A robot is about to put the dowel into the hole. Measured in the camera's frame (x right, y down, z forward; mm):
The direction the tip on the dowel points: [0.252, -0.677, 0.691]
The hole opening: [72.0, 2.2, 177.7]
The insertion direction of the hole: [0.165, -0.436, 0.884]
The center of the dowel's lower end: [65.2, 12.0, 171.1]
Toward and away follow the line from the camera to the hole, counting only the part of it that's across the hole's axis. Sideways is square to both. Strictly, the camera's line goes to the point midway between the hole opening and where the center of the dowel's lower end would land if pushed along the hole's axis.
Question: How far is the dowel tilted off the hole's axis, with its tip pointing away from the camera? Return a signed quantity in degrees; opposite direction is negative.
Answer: -13
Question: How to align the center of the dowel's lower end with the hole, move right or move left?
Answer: right
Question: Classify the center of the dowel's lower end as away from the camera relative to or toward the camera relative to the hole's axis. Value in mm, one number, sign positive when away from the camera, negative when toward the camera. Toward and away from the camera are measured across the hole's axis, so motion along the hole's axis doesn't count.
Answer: 3
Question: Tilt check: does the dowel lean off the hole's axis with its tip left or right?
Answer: right
